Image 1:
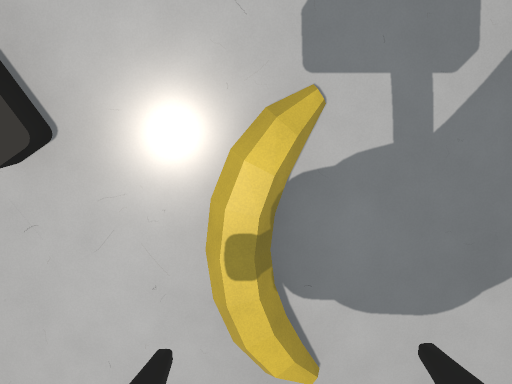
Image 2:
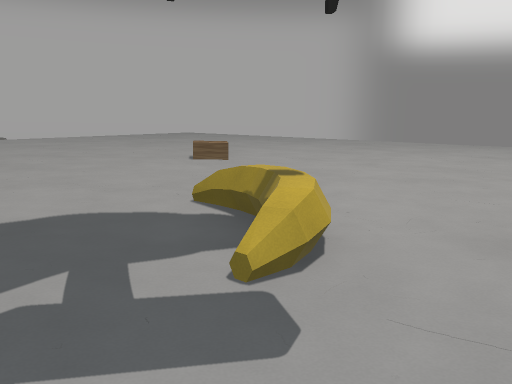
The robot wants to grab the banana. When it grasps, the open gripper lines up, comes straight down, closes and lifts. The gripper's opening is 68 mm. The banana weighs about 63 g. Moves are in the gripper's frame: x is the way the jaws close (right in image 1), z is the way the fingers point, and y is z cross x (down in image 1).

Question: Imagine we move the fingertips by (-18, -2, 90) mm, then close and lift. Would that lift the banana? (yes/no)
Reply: yes

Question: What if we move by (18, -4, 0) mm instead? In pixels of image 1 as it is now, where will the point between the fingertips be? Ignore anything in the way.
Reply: (359, 337)
